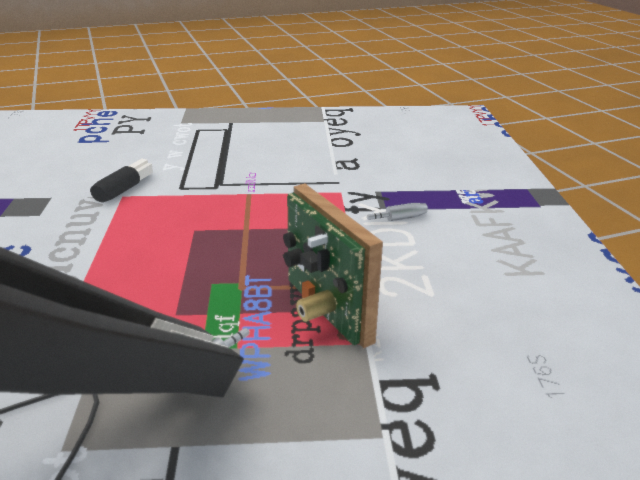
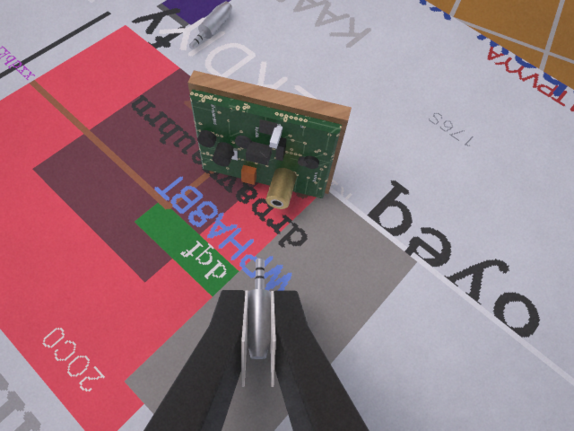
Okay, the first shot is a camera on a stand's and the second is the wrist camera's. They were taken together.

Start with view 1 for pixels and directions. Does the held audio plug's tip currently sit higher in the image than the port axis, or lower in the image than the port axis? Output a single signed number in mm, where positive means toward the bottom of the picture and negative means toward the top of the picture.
0.0

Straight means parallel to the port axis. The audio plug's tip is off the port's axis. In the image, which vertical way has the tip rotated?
Up

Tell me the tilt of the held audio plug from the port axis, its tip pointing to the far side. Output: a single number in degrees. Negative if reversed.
+10

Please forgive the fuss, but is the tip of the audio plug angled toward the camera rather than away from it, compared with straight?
No
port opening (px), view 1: [301, 311]
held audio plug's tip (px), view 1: [247, 330]
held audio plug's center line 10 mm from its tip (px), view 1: [229, 342]
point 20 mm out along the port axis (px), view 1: [261, 325]
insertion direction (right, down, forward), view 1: [0.85, -0.27, 0.45]
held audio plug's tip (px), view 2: [260, 258]
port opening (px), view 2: [276, 203]
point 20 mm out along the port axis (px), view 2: [264, 244]
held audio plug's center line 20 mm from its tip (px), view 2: [259, 307]
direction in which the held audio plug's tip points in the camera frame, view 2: [-0.01, -0.90, 0.44]
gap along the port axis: 26.6 mm
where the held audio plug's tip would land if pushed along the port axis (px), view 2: [277, 203]
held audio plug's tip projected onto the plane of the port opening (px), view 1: [301, 311]
